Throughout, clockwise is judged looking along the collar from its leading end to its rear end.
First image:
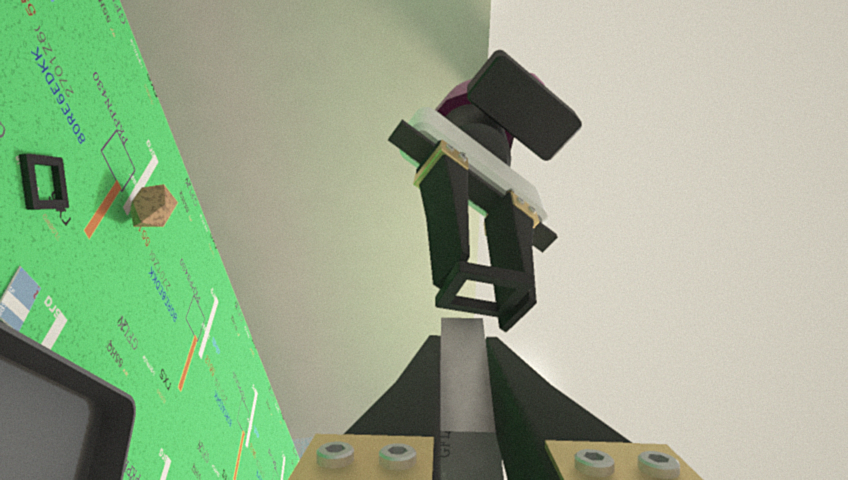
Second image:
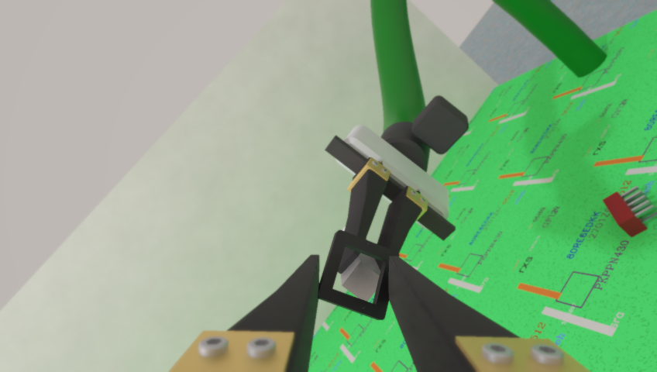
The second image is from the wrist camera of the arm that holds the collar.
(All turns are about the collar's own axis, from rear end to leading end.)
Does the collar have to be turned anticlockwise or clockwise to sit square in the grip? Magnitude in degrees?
16° clockwise

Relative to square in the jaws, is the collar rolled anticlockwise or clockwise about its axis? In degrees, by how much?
16° anticlockwise
